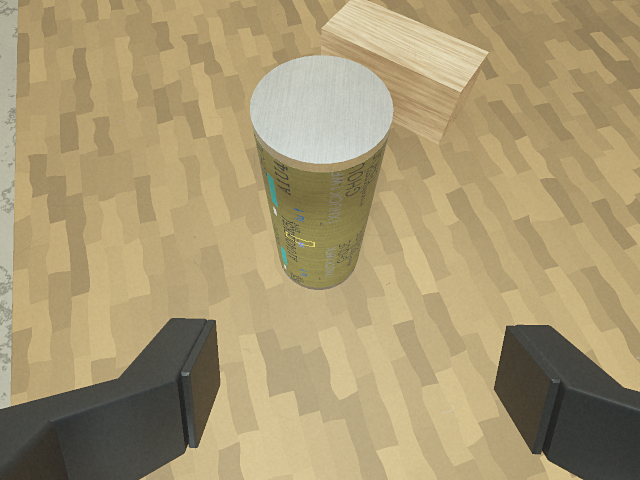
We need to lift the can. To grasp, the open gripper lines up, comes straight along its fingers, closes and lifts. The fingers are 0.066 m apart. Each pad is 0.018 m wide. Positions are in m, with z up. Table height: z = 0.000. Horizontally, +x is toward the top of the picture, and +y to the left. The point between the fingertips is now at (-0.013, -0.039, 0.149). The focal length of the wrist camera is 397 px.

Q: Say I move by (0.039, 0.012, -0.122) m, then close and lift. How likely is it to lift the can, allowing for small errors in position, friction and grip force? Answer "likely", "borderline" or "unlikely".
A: unlikely
